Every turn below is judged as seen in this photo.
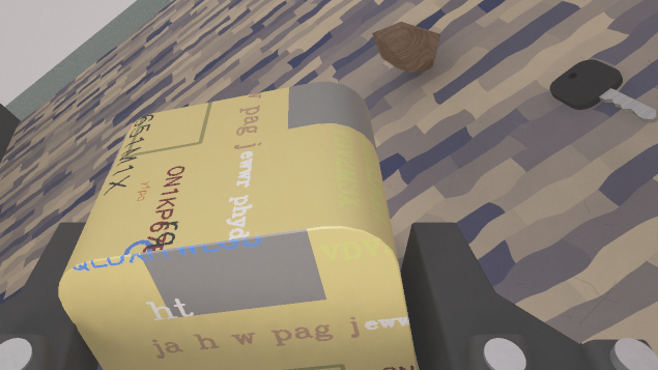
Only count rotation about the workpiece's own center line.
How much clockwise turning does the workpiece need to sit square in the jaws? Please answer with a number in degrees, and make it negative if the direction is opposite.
14
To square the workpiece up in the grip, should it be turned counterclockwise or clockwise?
Clockwise
